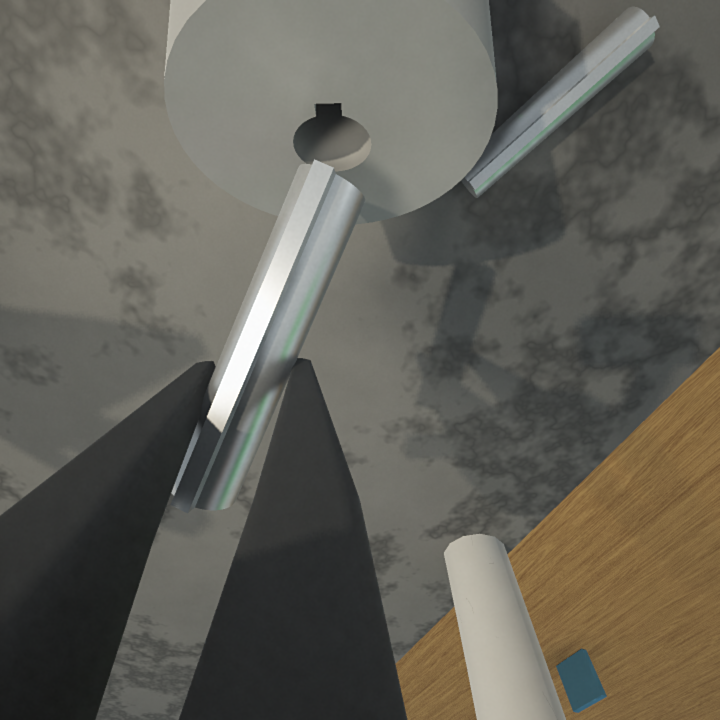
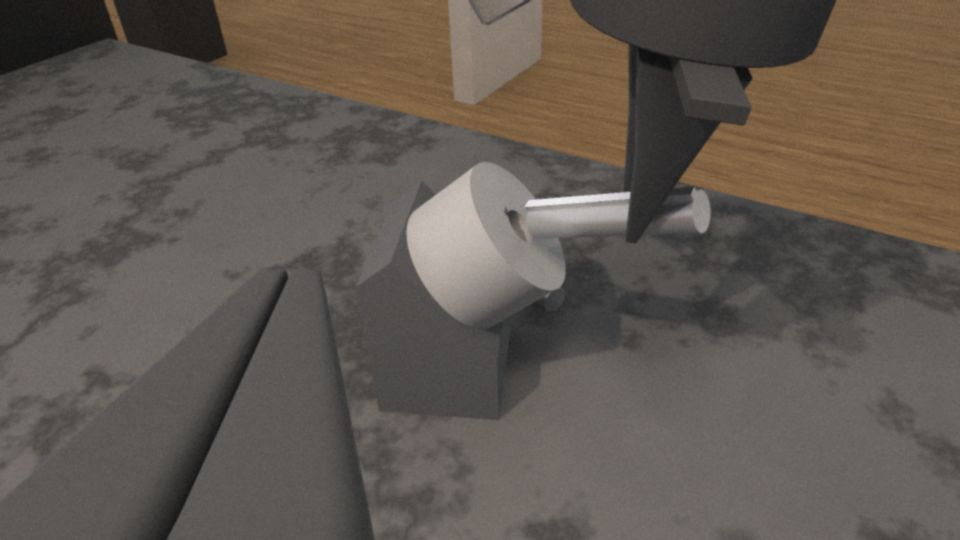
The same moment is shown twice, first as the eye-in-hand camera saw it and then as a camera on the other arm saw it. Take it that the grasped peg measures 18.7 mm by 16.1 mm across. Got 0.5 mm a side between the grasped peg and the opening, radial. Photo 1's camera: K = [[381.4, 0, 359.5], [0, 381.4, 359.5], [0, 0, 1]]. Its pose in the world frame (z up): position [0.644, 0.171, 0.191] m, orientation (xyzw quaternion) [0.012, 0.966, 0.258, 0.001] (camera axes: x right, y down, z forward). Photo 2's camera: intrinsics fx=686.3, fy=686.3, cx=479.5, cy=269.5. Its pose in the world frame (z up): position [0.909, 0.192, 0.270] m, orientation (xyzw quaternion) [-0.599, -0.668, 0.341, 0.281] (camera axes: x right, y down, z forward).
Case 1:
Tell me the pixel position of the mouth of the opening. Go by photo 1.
x=332, y=145

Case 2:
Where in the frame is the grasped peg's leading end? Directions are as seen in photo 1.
x=332, y=185

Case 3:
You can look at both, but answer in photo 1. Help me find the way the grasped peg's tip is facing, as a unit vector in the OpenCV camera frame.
[0.41, -0.91, -0.08]

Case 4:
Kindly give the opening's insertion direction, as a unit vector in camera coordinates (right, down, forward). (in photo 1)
[-0.02, -0.98, 0.18]

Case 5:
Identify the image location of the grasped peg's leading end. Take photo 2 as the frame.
x=537, y=220

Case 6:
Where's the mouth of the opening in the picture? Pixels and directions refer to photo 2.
x=520, y=226

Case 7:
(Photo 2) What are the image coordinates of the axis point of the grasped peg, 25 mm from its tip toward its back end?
x=584, y=218

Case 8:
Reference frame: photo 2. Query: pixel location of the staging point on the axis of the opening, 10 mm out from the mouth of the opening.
x=537, y=214

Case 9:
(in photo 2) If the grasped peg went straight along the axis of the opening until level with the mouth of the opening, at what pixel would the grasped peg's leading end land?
x=523, y=229

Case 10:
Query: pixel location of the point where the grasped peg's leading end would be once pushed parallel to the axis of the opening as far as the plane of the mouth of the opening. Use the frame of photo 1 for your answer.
x=332, y=153

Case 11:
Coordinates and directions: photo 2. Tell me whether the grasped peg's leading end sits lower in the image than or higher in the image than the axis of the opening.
Lower

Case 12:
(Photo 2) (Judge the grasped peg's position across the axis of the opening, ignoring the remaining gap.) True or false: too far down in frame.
True

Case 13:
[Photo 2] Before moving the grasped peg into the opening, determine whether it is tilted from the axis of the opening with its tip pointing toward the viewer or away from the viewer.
Away

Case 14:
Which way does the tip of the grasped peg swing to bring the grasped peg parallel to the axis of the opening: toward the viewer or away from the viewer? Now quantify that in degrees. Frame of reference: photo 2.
Toward, 18°

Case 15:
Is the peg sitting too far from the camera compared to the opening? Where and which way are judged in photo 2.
Yes

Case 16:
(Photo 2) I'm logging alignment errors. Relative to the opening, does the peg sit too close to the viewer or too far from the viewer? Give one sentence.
It sits too far from the viewer.

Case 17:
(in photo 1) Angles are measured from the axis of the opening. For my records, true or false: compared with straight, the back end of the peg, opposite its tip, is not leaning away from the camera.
False

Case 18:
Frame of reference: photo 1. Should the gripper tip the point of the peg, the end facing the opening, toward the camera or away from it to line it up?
Away from it
